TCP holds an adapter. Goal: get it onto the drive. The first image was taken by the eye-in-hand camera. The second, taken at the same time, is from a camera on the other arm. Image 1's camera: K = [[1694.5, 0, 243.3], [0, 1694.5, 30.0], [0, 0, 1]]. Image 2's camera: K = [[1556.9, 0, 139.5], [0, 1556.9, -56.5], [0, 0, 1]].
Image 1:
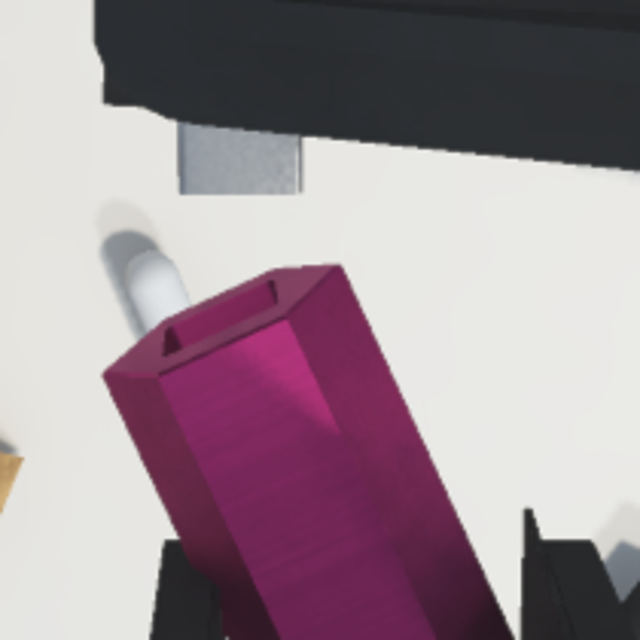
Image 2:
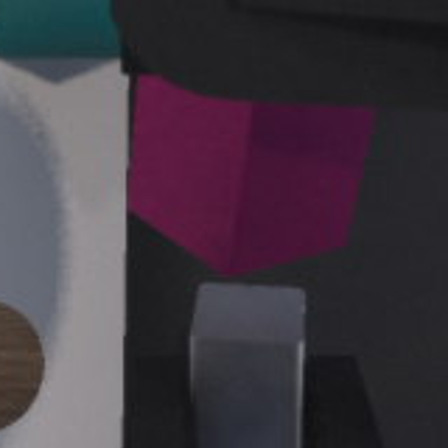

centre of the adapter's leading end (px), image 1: [220, 316]
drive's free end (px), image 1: [240, 177]
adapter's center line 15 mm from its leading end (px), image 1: [298, 484]
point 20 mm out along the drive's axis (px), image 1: [242, 419]
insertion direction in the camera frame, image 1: [-0.01, -0.98, -0.18]
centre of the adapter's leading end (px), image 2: [242, 181]
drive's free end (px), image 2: [249, 312]
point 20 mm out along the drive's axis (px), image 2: [252, 99]
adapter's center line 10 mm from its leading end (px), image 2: [254, 102]
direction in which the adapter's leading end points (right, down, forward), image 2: [-0.05, 0.75, 0.66]
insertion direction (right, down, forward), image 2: [0.01, 0.96, 0.29]
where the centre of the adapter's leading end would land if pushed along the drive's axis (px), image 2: [240, 301]
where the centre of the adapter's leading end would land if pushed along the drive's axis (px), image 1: [218, 175]
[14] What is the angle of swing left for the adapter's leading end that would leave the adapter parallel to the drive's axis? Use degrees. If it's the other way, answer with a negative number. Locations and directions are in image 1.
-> -24
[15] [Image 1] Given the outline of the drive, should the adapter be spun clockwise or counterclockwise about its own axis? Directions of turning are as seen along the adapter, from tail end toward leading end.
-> counterclockwise
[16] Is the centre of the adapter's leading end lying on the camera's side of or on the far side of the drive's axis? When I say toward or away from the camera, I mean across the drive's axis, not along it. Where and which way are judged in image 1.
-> far side
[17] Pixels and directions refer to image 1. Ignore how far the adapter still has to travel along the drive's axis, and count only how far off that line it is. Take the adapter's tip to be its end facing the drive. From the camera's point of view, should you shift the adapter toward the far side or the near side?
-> The near side
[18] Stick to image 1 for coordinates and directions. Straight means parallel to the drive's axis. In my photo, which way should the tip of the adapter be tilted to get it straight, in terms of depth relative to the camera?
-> Toward the camera
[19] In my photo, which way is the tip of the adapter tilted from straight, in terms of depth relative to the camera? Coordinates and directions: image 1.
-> Away from the camera
